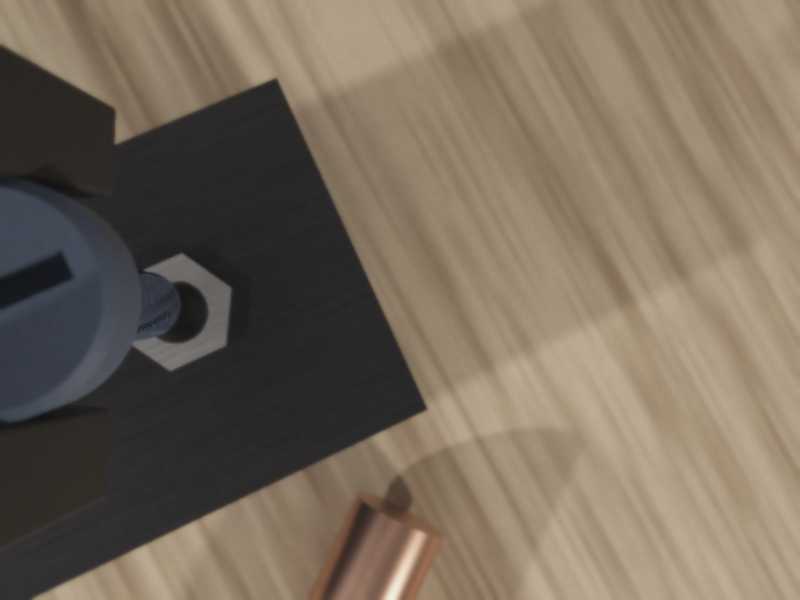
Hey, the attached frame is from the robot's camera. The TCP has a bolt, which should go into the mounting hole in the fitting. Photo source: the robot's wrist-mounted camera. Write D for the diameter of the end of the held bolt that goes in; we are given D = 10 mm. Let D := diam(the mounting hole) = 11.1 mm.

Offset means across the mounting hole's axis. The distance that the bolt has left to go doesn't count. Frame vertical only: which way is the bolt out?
Toward the top
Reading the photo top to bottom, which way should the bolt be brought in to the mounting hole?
Toward the bottom
